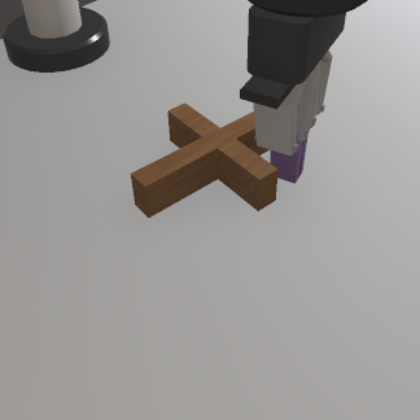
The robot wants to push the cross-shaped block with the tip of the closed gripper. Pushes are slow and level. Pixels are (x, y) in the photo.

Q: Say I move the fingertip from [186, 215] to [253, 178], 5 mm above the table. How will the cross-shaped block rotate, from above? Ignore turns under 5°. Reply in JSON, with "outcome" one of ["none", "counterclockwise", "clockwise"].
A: {"outcome": "counterclockwise"}
